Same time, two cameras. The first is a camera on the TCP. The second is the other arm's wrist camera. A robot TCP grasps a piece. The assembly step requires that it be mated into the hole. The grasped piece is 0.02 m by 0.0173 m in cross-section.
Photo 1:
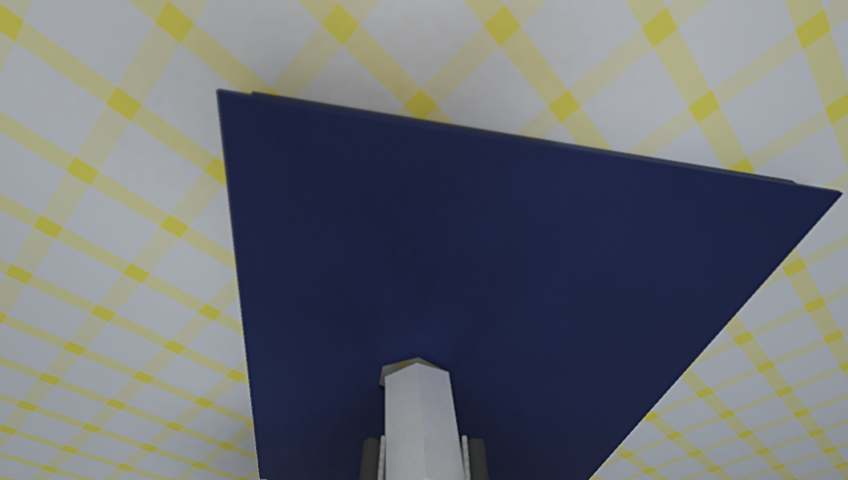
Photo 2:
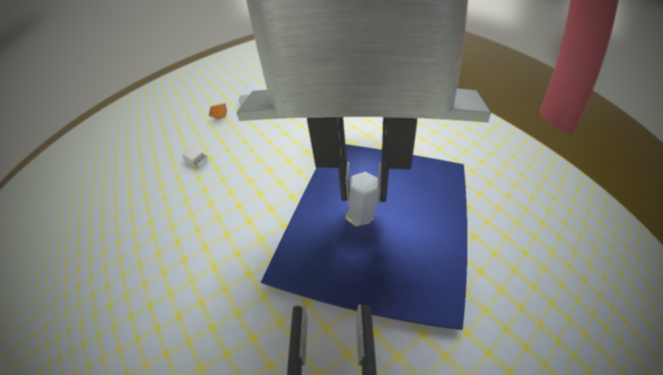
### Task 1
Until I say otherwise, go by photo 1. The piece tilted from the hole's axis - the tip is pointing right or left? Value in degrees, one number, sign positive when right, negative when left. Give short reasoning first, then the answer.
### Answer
Tip at [416, 382]
20 mm back along its center line: [422, 452]
If it were straight, that would be at [418, 453]
The difference has a component of 4.2 px right
At about 4.1 px/mm, that's 4.2 / 4.1 = 1.0 mm
Its back end leans asin(1.0 / 20) = 3° that way, so its tip points left
=> -3

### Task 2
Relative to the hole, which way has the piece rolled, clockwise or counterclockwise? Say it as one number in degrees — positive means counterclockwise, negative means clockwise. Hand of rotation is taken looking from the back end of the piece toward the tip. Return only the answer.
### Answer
10

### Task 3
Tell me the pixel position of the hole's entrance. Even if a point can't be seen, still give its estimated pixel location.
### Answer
[412, 380]

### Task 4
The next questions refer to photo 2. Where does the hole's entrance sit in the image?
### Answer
[359, 214]

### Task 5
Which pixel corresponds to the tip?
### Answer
[361, 213]

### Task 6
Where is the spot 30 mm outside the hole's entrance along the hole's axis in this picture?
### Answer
[360, 184]

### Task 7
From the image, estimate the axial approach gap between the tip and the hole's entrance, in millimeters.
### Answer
0.6 mm

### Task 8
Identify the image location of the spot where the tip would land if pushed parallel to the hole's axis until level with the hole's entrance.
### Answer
[361, 214]

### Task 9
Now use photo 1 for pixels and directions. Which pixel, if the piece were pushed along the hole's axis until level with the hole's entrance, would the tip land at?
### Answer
[416, 380]
